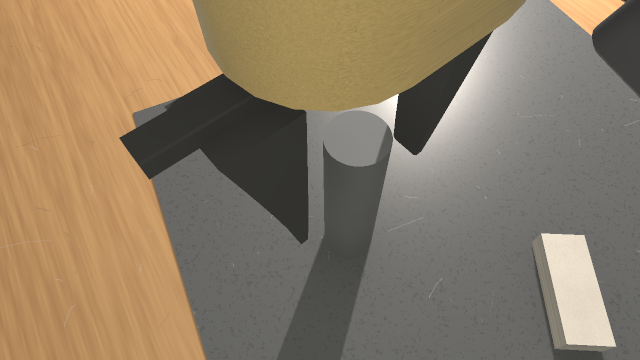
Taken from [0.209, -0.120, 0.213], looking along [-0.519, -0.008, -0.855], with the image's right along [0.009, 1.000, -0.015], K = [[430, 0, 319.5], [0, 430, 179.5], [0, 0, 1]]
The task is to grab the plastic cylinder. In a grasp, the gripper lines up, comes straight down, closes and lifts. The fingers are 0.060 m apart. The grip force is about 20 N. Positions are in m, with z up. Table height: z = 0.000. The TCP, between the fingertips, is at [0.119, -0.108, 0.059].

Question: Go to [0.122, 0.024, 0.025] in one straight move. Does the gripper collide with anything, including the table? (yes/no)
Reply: no
